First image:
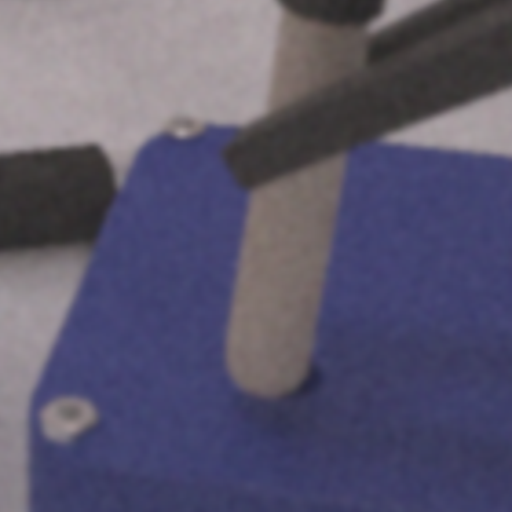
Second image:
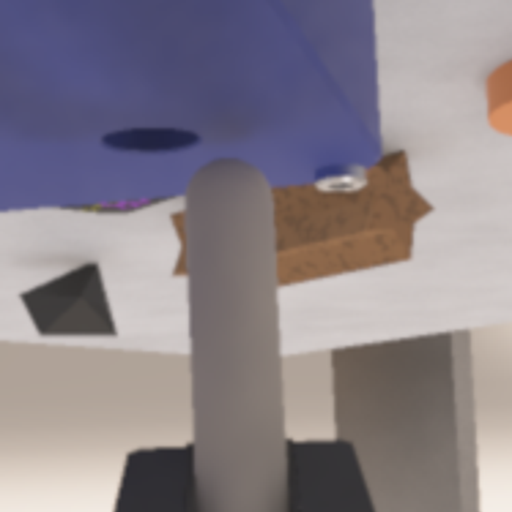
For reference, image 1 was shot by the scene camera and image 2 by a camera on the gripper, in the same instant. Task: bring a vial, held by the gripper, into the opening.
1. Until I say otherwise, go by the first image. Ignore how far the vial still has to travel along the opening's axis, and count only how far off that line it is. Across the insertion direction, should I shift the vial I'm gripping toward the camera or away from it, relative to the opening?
I should shift it away from the camera.
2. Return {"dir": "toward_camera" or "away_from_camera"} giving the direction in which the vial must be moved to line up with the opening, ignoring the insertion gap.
{"dir": "away_from_camera"}
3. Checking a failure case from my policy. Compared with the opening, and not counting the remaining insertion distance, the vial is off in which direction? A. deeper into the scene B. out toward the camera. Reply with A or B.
B
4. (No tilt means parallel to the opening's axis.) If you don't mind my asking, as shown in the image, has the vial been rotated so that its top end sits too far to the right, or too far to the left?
Its top end sits 6° too far to the right.
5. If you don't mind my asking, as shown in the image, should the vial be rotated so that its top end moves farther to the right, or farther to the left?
Its top end should move 6° farther to the left.
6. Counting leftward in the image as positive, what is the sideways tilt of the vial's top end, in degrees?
-6°
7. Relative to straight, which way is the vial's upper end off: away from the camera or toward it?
Its upper end is off toward the camera.
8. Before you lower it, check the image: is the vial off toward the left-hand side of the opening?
Yes
